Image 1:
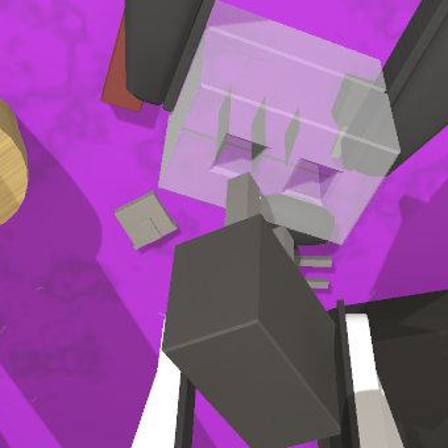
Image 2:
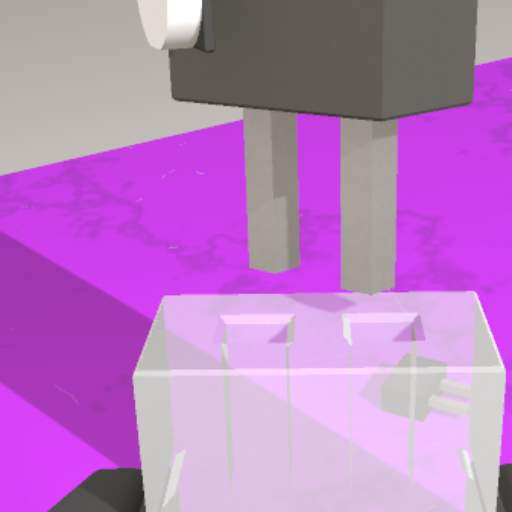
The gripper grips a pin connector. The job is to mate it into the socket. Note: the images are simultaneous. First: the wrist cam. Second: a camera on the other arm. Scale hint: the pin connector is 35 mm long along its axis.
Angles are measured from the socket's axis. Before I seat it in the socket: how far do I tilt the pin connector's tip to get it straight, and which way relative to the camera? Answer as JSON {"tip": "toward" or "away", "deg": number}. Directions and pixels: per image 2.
{"tip": "away", "deg": 3}
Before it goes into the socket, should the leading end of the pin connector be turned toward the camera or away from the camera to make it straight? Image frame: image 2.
away
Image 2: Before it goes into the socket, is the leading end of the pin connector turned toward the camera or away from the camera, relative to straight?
toward
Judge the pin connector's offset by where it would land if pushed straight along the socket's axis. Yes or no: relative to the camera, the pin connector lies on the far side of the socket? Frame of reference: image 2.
Yes
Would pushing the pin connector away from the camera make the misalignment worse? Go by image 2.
Yes
